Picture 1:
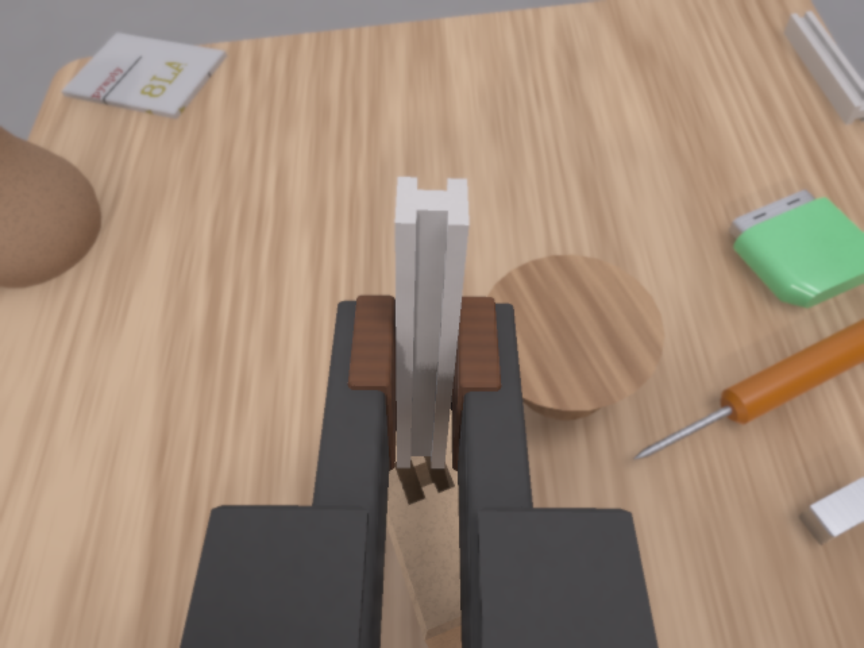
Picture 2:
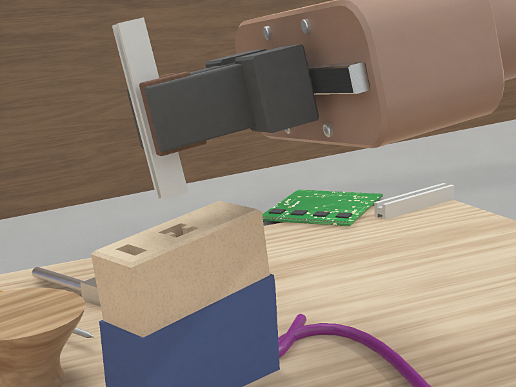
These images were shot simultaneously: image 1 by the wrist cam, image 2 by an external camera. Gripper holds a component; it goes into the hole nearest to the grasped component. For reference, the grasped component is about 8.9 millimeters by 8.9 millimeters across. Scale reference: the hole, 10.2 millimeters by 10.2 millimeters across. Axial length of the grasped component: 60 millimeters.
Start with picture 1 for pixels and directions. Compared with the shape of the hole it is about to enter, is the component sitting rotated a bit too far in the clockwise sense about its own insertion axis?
Yes

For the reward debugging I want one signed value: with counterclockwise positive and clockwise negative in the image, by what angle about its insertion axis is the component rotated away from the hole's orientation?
-20°

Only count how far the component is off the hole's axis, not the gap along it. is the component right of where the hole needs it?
yes

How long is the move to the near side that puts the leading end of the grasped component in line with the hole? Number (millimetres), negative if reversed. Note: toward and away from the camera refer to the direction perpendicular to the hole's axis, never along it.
-0.5

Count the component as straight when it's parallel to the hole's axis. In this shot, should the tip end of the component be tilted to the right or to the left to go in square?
It should be tilted to the right.

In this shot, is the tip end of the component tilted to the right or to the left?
It's tilted to the left.
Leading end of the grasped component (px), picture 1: [421, 447]
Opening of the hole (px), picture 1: [423, 474]
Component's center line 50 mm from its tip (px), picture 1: [429, 260]
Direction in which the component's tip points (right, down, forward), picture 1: [-0.04, 0.64, 0.76]
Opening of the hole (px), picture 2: [178, 230]
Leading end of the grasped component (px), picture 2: [172, 195]
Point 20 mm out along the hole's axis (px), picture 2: [170, 175]
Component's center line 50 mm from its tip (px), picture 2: [135, 52]
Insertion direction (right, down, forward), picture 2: [0.12, 0.95, 0.30]
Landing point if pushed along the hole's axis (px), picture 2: [177, 229]
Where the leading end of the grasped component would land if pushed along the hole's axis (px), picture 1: [429, 474]
